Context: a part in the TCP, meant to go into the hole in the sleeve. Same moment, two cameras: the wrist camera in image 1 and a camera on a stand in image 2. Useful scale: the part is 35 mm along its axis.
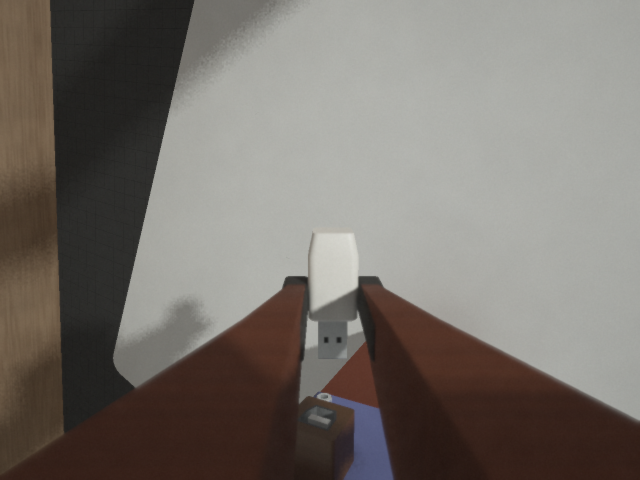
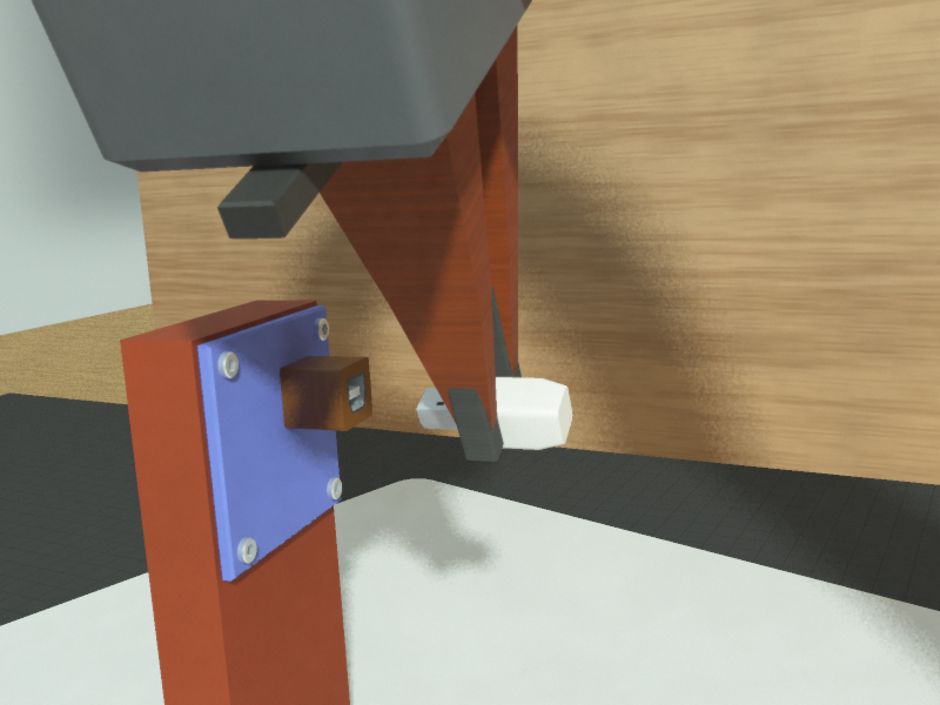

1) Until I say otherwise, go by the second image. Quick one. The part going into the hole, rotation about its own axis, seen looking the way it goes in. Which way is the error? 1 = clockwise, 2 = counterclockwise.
2

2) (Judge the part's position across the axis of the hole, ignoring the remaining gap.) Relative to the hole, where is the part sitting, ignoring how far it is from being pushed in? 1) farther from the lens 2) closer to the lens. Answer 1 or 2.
2

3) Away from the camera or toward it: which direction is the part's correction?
Away from the camera.

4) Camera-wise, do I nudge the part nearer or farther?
farther

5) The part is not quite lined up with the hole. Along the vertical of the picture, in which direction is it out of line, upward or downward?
Downward

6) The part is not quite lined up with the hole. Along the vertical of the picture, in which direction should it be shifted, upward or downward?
Upward

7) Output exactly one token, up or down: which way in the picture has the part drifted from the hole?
down
